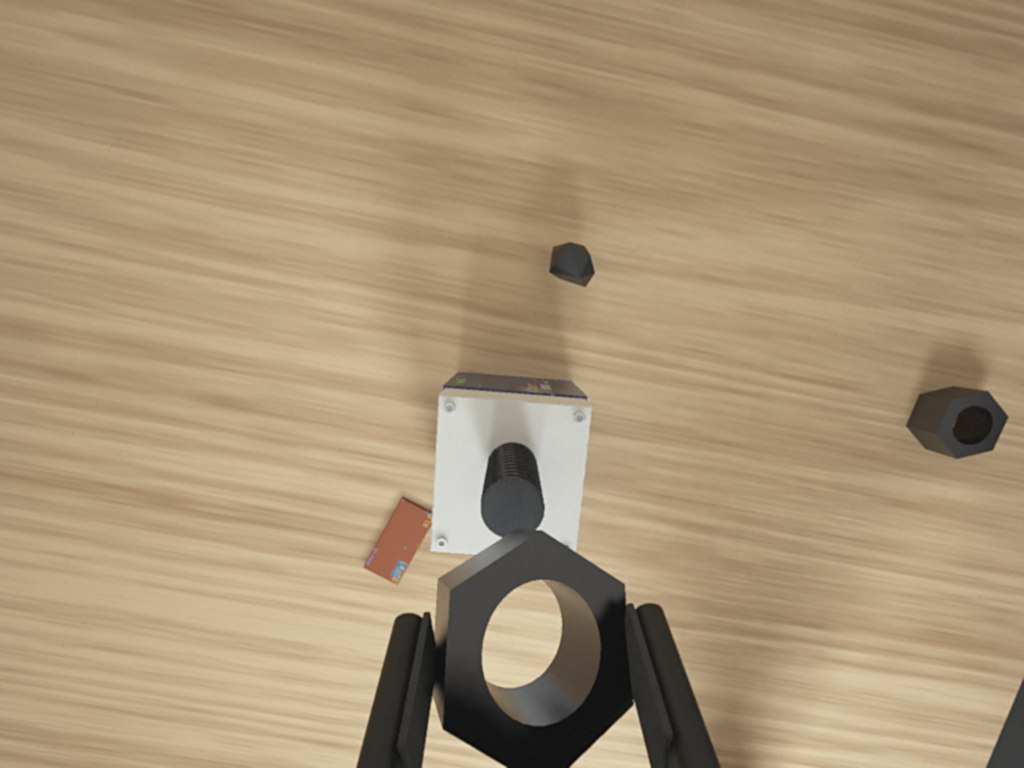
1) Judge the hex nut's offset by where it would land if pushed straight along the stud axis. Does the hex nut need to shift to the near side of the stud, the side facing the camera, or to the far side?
near
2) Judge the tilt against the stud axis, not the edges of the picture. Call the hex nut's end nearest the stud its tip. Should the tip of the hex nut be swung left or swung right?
It should be swung right.
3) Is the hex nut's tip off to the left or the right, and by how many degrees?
The left, 16°
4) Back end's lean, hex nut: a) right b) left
a
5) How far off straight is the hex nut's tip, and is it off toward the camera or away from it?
27°, away from the camera
